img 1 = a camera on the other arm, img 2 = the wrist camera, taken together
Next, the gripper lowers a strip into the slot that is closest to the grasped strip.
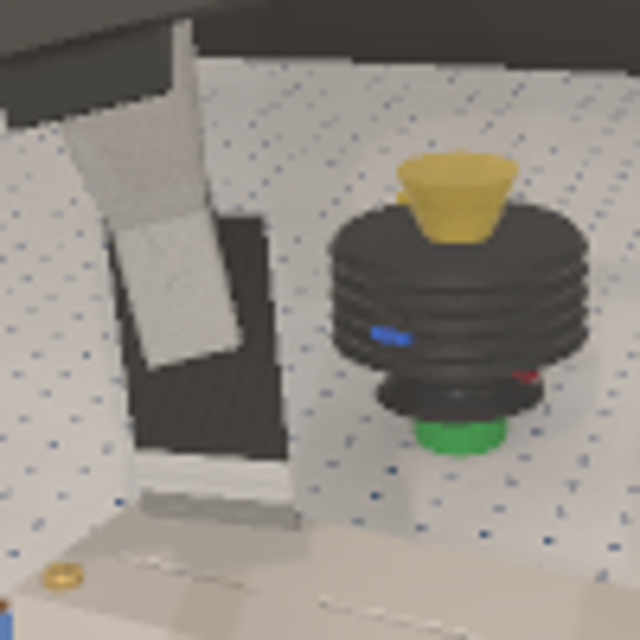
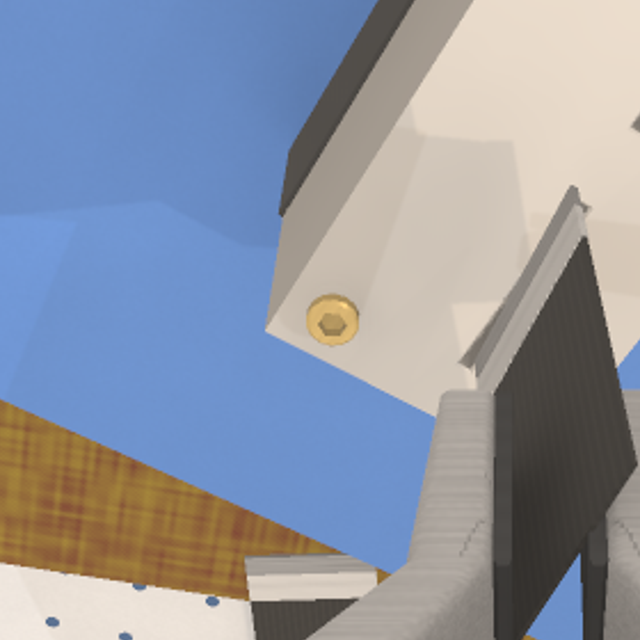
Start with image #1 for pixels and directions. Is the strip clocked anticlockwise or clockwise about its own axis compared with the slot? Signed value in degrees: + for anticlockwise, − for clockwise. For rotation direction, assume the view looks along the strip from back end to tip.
8

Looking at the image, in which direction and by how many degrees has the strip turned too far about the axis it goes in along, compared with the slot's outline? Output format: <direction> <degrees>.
counterclockwise 8

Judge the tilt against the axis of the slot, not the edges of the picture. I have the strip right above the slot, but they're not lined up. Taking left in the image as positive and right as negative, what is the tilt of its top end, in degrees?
3°

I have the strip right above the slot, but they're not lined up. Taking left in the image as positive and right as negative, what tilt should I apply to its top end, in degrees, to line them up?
-3°

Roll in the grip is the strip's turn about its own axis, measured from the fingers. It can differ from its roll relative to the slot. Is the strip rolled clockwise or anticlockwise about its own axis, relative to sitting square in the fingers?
Clockwise

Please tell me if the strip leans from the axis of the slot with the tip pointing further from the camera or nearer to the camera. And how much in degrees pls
0°

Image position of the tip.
(219, 521)

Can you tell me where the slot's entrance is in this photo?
(184, 571)

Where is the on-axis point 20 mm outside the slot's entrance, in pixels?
(173, 437)

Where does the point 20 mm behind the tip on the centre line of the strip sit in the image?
(202, 386)

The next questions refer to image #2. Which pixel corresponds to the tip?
(523, 277)

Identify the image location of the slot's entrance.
(521, 289)

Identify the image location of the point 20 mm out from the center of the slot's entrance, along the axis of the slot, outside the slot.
(535, 388)

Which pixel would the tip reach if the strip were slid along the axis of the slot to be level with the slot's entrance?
(519, 246)

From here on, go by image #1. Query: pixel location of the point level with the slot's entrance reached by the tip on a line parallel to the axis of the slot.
(222, 568)
